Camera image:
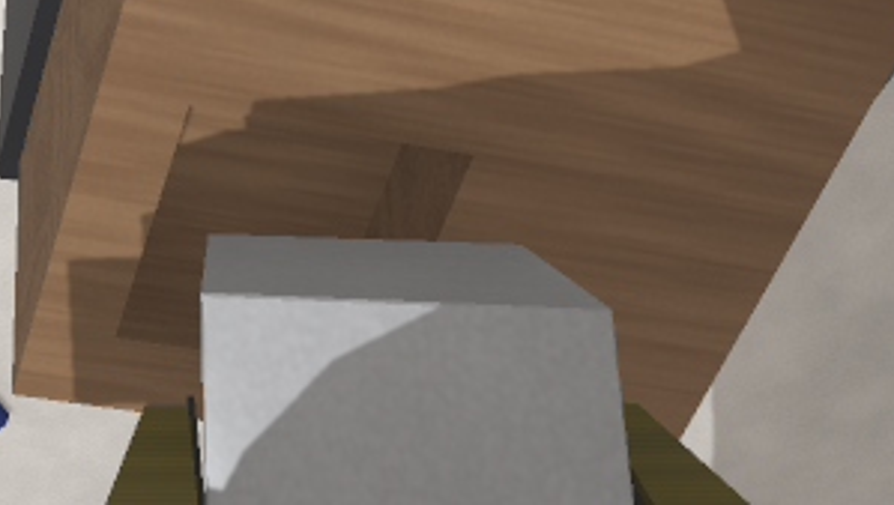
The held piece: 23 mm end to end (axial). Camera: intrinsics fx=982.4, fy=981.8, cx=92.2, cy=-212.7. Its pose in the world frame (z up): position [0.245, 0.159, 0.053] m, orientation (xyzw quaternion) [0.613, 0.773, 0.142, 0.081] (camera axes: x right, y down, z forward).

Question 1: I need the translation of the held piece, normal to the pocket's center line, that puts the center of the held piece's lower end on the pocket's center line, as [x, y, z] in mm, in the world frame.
[0.9, -2.7, 0.0]

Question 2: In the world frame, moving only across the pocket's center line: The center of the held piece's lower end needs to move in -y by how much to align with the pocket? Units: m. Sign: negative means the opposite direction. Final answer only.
0.0027

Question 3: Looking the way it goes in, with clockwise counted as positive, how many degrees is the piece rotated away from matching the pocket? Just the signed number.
-15

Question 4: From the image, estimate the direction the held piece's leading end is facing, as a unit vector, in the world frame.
[0.48, 0.30, -0.82]

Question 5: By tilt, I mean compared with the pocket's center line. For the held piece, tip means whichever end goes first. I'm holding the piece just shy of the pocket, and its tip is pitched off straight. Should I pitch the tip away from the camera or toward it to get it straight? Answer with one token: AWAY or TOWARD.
TOWARD

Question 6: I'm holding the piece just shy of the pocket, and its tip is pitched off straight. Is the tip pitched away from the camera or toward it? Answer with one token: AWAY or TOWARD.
AWAY

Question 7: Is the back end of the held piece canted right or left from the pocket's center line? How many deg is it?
0 degrees

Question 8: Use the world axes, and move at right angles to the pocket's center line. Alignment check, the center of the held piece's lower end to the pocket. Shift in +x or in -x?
+x

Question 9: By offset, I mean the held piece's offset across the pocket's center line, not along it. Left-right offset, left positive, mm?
-2.8 mm

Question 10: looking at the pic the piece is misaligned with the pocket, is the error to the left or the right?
to the right

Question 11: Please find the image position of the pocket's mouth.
[289, 248]

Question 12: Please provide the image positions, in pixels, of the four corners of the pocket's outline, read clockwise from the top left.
[189, 105], [473, 155], [377, 376], [114, 337]

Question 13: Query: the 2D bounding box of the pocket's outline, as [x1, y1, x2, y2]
[114, 105, 473, 376]

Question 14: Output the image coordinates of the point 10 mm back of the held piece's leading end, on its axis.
[387, 453]

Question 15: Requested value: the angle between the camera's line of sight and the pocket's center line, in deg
46

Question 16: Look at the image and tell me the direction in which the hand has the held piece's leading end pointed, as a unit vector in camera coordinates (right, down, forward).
[0.14, 0.24, 0.96]

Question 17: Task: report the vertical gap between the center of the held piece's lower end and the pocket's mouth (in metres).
0.0199

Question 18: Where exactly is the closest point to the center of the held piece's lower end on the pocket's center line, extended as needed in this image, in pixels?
[340, 412]

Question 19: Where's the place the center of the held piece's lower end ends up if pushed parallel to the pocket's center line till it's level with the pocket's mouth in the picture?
[314, 246]

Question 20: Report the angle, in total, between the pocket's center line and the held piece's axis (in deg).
35
